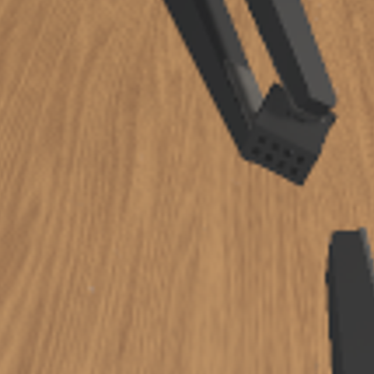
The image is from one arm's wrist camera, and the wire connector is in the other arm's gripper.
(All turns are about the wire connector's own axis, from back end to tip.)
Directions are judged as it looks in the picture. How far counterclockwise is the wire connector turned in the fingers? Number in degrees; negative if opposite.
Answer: 13
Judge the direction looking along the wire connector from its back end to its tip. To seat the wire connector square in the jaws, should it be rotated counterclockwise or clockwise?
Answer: Counterclockwise
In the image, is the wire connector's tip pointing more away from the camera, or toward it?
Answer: Toward
